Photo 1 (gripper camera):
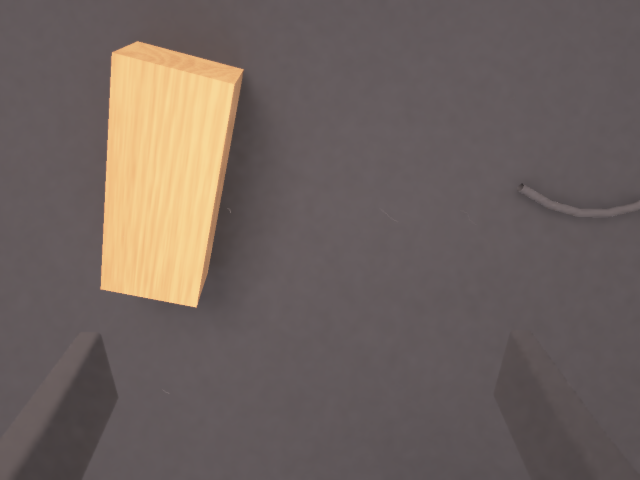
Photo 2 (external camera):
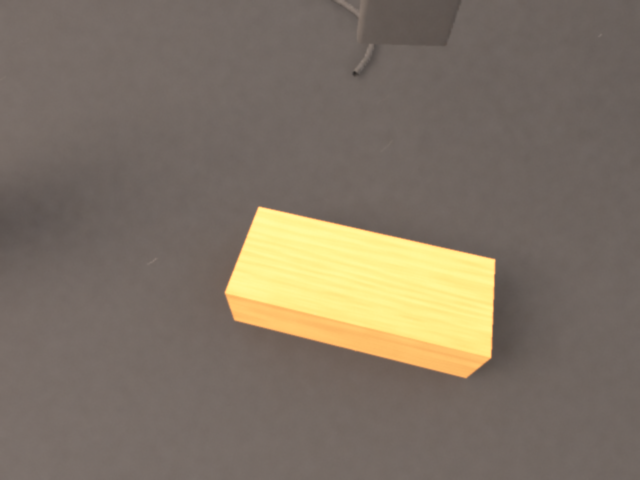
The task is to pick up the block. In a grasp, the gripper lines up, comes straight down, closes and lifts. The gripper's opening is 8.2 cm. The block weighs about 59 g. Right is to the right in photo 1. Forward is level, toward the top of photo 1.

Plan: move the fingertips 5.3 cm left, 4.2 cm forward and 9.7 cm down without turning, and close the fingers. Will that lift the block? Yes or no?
Yes

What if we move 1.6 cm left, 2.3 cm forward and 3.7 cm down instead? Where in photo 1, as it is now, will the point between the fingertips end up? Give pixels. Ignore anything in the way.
(242, 194)

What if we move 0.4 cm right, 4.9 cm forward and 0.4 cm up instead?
(327, 146)

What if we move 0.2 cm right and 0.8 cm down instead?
(314, 340)
